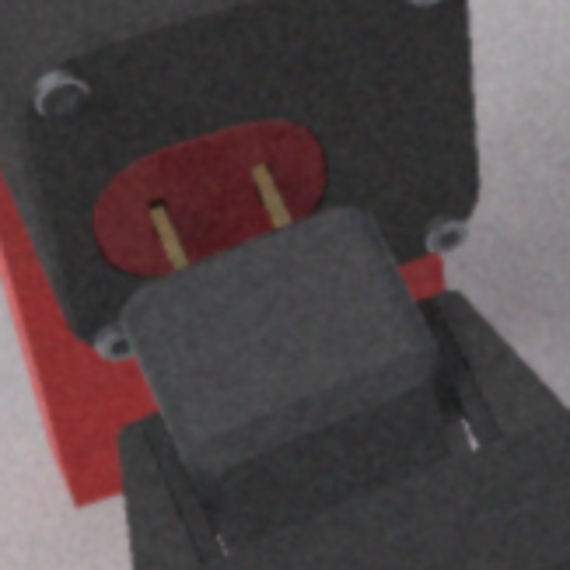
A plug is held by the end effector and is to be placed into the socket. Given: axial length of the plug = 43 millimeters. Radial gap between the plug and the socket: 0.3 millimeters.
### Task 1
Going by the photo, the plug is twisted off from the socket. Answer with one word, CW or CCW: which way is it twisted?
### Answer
CCW

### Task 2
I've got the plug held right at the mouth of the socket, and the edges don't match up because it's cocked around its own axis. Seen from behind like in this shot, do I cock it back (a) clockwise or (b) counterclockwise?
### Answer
a
